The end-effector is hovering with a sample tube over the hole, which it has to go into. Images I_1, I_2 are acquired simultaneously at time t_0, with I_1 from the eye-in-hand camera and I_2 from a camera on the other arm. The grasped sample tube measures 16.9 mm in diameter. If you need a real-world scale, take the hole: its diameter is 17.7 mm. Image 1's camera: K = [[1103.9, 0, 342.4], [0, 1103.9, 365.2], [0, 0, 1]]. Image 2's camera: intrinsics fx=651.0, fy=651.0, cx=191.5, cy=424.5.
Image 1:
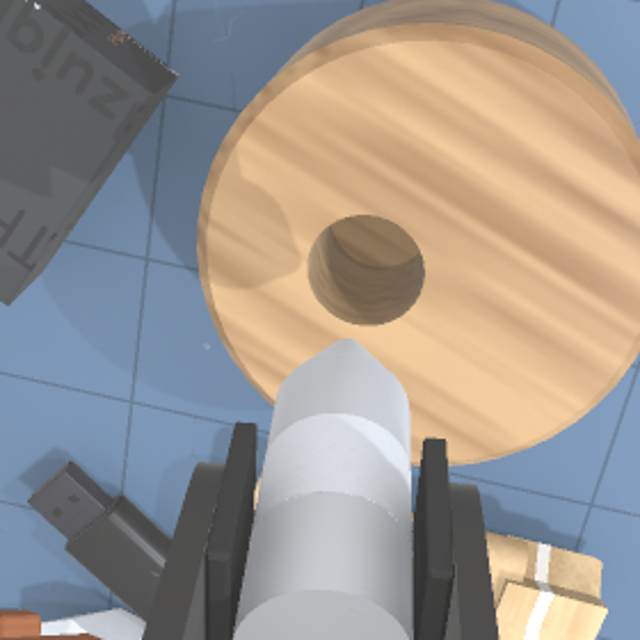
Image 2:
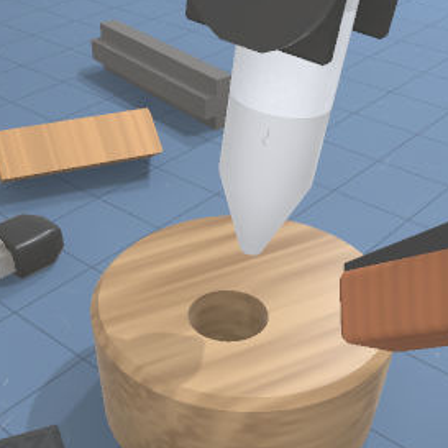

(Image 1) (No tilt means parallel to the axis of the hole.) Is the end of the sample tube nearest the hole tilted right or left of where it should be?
left

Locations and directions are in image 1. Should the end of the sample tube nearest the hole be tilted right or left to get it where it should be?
right

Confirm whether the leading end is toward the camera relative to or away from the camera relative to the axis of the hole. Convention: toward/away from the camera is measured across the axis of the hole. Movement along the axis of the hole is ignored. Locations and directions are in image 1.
Away

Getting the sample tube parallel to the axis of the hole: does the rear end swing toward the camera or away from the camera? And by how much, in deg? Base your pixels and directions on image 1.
Toward, 3°

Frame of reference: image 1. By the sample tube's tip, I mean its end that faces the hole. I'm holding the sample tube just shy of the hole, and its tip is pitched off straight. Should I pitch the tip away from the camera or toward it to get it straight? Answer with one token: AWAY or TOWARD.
AWAY
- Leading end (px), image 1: (347,351)
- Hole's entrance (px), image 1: (365,271)
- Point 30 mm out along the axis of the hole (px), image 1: (339,357)
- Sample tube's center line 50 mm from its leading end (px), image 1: (326,606)
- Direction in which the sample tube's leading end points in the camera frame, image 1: [0.04, -0.51, 0.86]
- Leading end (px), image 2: (250,249)
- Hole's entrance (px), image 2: (228,315)
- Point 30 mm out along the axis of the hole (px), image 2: (233,186)
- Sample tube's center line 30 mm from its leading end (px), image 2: (283,86)
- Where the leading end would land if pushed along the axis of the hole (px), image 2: (245,323)
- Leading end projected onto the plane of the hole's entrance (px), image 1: (362,300)

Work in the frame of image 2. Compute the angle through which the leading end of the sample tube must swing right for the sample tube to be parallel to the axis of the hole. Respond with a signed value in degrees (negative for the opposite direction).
6
